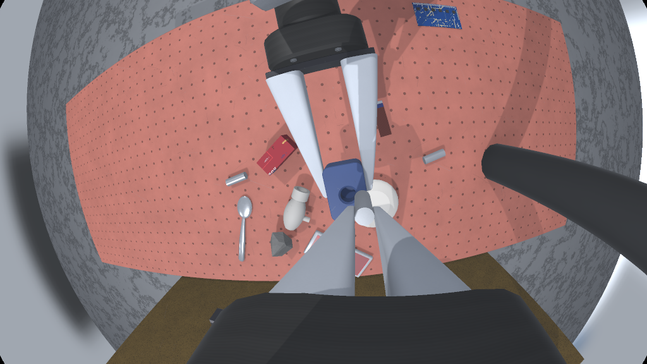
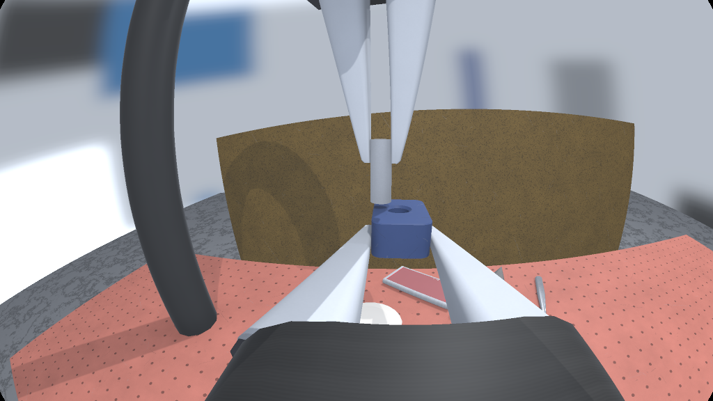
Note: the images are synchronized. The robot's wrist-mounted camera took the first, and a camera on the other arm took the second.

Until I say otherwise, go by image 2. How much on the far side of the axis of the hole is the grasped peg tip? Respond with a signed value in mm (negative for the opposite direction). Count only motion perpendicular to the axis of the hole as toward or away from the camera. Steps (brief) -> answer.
Image 2: leading end at [380, 201], hole at [398, 208]
Image 1: leading end at [362, 197], hole at [348, 195]
Let g be the gap along the axis, d the offset away from image 2's camera, and s the offset to the right in image 2
s ≈ -10.9 mm
In image 2 it looks 4.3 mm out along the axis: 0.95 g + 0.3 d + 0.01 s = 4.3
In image 1 it looks 1.4 mm out along the axis: 0.31 g + 0.93 d + 0.21 s = 1.4
Solving: g = 3.8 mm, d = 2.7 mm
Answer: 2.7
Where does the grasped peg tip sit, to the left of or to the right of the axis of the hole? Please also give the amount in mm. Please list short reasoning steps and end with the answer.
Leading end at [380, 201], hole at [398, 208]
Gap along the axis ≈ 3.8 mm
Pushed straight in, it lands at [380, 207]
Its miss has a component of 17.9 px to the left
Scale that way ≈ 1.64 px/mm
Offset = 17.9 / 1.64 = 10.9 mm
Answer: Left, 10.9 mm
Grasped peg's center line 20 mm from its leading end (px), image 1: [363, 206]
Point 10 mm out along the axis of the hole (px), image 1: [348, 199]
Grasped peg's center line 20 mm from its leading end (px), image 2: [381, 168]
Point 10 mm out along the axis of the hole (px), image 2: [399, 192]
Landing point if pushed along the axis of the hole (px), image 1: [362, 196]
